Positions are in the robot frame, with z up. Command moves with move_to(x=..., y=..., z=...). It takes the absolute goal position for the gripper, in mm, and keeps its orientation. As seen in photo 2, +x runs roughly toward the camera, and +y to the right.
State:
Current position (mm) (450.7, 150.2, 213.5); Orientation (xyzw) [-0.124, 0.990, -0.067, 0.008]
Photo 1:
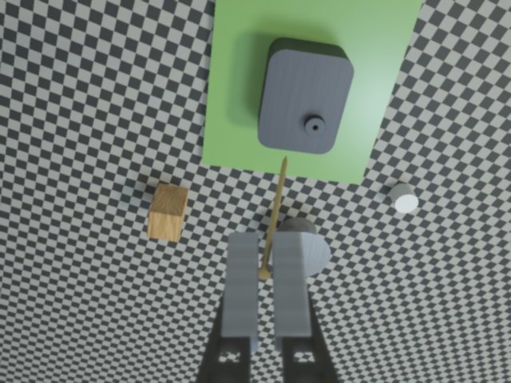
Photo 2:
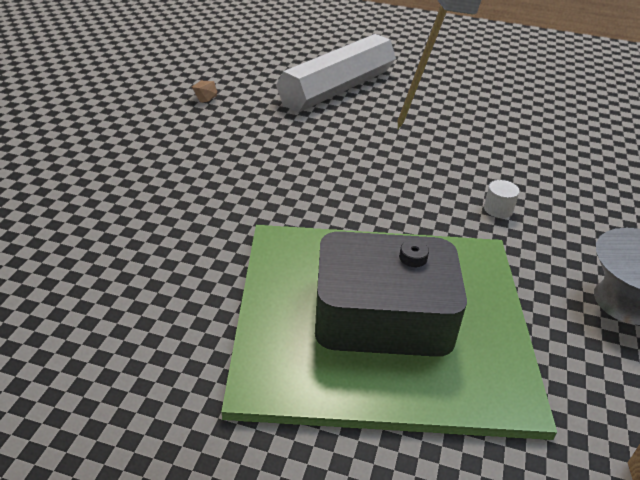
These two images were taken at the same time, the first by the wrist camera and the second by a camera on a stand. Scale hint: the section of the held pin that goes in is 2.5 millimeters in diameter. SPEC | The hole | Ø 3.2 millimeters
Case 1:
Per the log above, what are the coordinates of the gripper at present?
(450.7, 150.2, 213.5)
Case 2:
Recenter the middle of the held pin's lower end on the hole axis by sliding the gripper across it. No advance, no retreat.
move_to(x=422.1, y=167.9, z=213.5)
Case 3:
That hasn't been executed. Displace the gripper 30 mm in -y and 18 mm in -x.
move_to(x=432.7, y=120.2, z=213.5)
